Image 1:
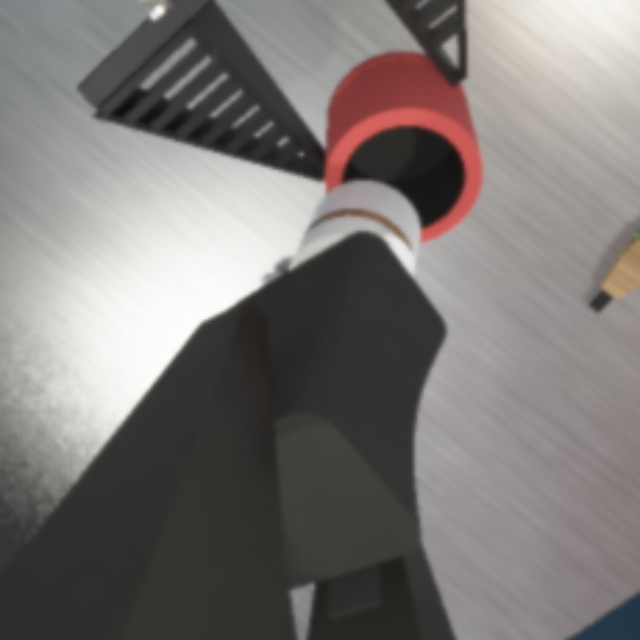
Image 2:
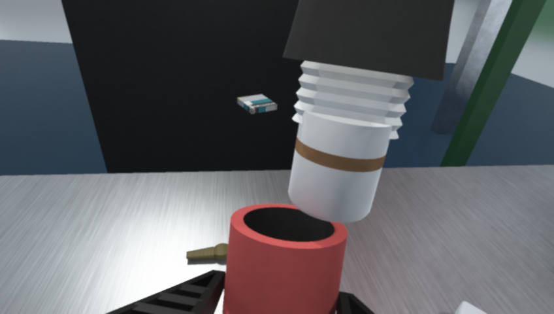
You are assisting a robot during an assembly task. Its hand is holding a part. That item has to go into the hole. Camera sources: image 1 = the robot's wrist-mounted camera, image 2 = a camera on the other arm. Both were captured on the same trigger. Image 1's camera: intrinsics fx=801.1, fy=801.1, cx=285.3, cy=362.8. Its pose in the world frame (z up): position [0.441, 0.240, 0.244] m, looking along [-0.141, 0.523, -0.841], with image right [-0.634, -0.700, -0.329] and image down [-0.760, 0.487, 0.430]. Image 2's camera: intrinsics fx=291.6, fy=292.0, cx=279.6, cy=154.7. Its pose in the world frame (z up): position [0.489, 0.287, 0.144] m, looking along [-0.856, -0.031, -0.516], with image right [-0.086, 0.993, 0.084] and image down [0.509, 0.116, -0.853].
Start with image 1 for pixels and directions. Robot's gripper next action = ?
Tilt the part's back end 9° to the right and 9° further from the camera, pivoting on its leading end. Move the part 7.8 mm to the right and 5.4 mm nearer to the camera. Then push it straight in.
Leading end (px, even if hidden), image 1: (366, 229)
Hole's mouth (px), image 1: (403, 182)
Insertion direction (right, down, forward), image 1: [0.05, -0.70, 0.72]
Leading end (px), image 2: (328, 200)
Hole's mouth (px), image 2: (288, 221)
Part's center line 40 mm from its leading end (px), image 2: (363, 36)
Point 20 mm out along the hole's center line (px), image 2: (297, 147)
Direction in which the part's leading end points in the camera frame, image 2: [-0.13, 0.93, 0.34]
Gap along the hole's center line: 7.2 mm
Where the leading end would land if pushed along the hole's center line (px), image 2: (324, 226)
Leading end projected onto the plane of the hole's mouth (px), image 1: (365, 209)
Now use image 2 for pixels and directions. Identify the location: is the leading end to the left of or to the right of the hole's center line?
Right
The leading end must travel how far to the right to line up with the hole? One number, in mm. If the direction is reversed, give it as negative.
-9.5
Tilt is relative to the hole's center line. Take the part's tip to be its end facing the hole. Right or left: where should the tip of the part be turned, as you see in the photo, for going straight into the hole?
right
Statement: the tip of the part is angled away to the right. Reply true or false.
false
